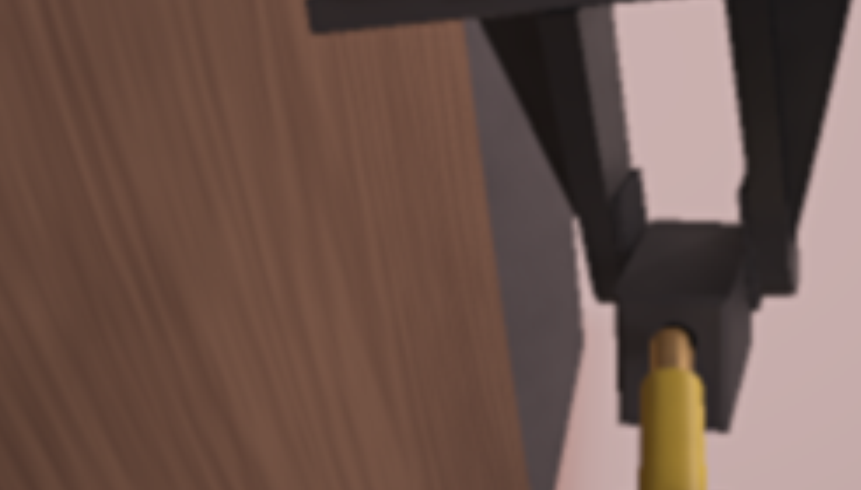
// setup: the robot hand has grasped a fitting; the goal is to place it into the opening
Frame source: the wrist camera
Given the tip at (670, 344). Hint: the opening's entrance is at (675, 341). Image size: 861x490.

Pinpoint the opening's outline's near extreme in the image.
(682, 325)
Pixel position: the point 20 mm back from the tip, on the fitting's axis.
(671, 425)
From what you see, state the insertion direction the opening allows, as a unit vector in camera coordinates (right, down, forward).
[0.22, -0.23, 0.95]
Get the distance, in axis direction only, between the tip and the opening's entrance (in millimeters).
4.6
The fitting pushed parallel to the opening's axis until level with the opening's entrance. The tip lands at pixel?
(677, 328)
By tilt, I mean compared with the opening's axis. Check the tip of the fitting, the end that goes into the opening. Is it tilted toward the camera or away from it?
Away from it
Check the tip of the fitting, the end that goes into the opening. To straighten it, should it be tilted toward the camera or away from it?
Toward the camera
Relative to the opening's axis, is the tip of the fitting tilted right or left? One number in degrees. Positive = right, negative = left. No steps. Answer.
-9.6
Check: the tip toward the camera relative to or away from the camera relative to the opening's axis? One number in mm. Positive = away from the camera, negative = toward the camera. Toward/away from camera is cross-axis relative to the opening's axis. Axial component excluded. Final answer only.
-1.8
